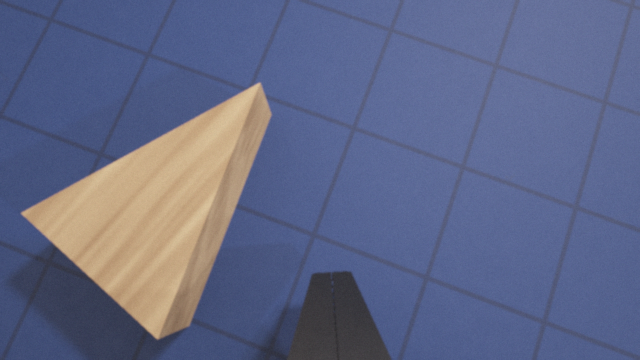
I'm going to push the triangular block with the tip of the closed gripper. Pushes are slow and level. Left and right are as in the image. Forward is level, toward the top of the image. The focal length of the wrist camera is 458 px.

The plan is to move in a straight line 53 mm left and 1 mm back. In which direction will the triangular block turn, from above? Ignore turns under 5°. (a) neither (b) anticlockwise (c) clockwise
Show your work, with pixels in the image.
The push goes from (331, 276) to (161, 278).
In the image, it goes mostly left.
The center of mass is at (165, 213).
The push's line passes below the center of mass.
Pushing left, below the center of mass, turns it clockwise.
Answer: c
